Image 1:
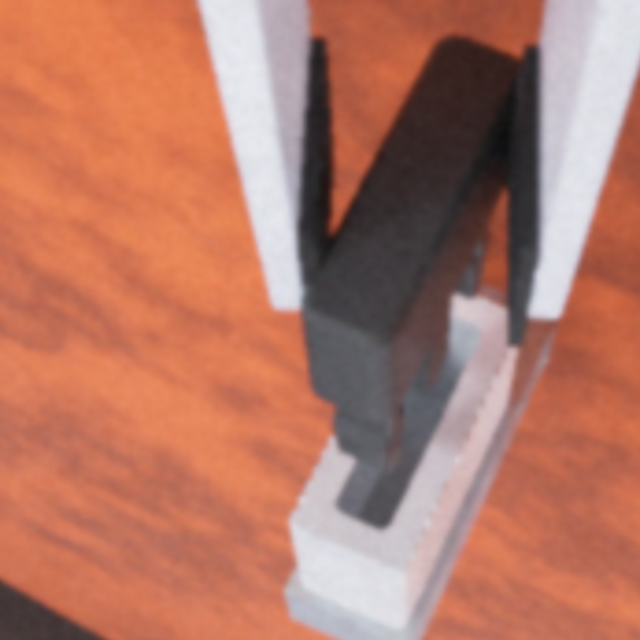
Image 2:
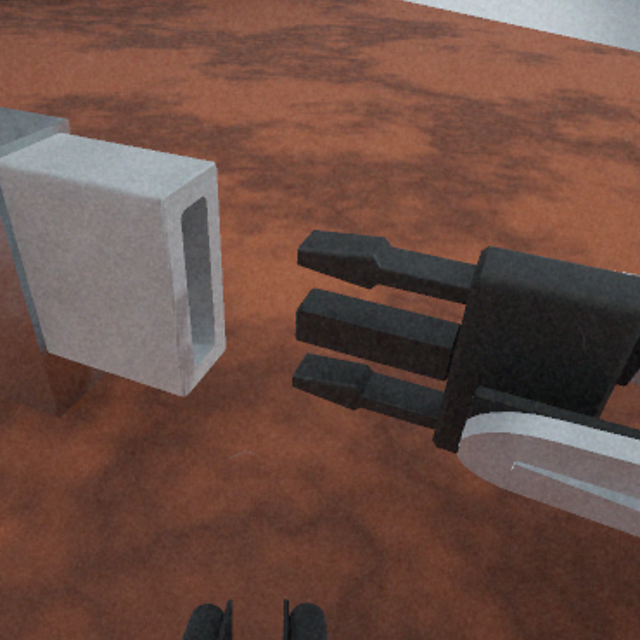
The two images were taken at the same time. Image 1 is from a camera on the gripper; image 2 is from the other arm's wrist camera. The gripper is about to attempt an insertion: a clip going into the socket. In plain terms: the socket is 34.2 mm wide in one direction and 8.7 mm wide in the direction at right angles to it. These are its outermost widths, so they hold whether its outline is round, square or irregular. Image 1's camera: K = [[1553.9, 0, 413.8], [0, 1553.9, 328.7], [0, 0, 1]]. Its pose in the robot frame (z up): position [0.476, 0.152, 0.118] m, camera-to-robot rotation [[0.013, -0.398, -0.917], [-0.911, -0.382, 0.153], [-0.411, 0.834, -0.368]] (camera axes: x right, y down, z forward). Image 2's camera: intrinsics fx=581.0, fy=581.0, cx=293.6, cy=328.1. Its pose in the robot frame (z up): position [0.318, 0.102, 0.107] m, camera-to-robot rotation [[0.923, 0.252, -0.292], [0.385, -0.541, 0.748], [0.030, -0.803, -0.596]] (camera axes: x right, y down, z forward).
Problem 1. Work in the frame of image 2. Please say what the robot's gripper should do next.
It's lined up and straight, so slide it straight in.
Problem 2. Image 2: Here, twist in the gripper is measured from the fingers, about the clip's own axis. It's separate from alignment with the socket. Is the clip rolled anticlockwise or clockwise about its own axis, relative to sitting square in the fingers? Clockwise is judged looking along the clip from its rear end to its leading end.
Clockwise
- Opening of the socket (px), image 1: (409,416)
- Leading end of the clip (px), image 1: (411,364)
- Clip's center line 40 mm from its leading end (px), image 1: (415,222)
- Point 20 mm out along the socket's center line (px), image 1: (411,363)
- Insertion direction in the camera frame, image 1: [-0.01, 0.40, 0.92]
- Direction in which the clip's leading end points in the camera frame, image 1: [-0.01, 0.40, 0.92]
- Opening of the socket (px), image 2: (200,287)
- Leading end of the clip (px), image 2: (302,313)
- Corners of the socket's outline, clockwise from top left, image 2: (180,212), (206,193), (215,345), (194,369)
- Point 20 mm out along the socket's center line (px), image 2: (297,312)
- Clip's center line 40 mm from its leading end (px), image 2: (537,374)
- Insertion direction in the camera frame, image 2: [-0.92, -0.25, 0.29]
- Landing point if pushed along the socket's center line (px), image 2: (199,285)
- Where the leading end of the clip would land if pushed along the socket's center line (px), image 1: (409,419)
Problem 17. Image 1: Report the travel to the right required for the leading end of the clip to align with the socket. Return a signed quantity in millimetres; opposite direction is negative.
0
